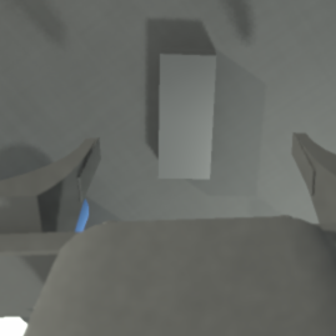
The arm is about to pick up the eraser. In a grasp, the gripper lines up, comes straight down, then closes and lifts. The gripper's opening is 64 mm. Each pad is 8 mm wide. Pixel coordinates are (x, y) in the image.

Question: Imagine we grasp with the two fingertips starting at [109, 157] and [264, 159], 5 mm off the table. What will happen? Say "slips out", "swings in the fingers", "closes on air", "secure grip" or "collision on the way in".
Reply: secure grip
